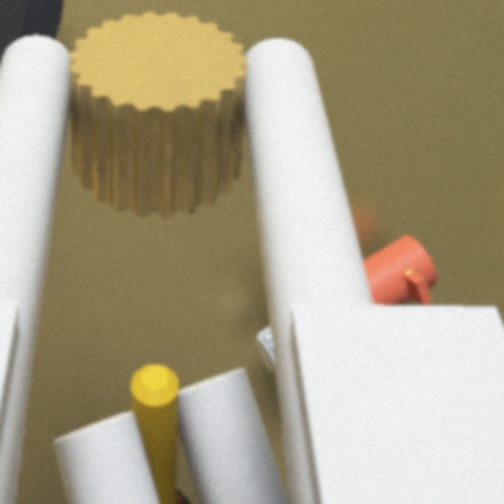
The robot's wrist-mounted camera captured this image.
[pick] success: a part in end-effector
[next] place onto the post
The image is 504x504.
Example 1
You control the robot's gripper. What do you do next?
Shift the part 24.4 mm closer to the camera. Then push it straight on.
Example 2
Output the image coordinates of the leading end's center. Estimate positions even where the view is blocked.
[157, 158]
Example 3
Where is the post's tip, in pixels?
[154, 377]
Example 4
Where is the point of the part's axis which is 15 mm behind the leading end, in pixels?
[157, 82]
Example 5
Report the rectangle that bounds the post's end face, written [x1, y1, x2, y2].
[141, 365, 168, 389]
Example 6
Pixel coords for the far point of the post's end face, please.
[155, 365]
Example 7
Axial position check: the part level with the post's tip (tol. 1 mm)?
No
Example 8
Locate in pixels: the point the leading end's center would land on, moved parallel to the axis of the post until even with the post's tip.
[155, 258]
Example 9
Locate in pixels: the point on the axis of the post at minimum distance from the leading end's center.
[156, 268]
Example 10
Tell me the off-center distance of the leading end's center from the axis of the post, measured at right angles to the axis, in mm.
24.4 mm
